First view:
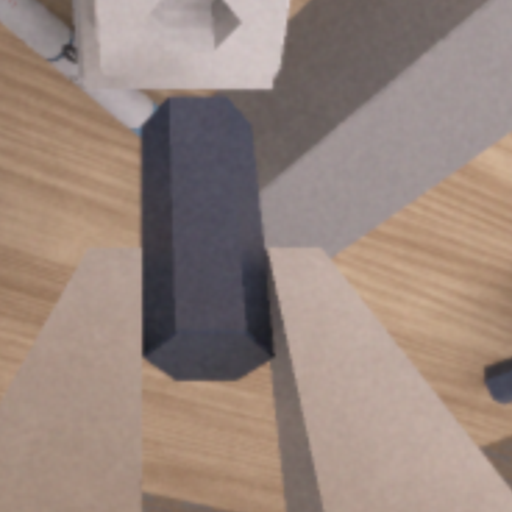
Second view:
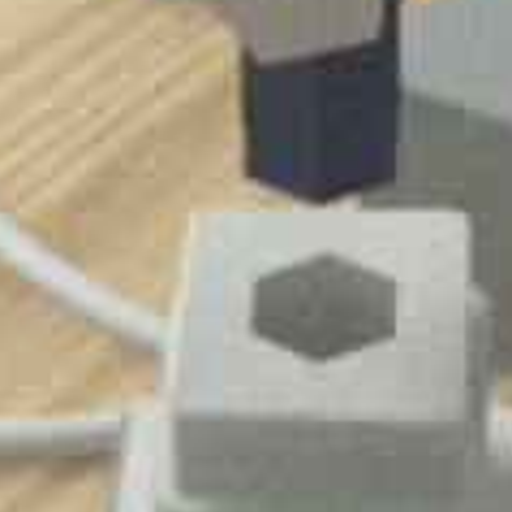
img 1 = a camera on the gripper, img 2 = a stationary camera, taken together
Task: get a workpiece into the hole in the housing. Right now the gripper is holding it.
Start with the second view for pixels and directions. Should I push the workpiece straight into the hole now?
Yes. It's lined up and straight, so push it straight in.
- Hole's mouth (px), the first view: [191, 23]
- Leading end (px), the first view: [196, 123]
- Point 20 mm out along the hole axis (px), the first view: [197, 149]
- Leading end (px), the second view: [322, 154]
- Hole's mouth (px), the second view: [323, 306]
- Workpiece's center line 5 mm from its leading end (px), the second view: [321, 104]
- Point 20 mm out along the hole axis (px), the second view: [322, 117]
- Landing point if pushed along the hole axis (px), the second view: [323, 307]
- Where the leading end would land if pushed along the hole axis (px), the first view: [190, 23]
